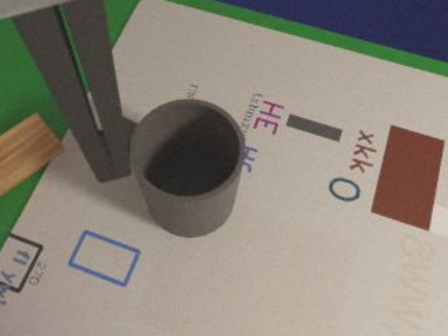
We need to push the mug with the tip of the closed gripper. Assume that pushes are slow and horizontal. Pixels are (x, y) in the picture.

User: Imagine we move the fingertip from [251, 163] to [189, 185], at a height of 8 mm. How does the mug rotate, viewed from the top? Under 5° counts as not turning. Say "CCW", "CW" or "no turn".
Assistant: no turn
